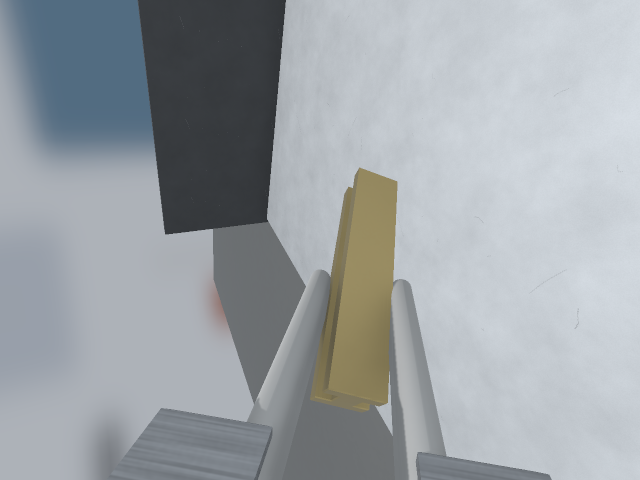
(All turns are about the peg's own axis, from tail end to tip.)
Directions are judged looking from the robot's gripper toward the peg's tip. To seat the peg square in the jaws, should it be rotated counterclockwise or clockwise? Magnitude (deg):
20° counterclockwise
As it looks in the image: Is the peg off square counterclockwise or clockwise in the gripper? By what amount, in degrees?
20° clockwise
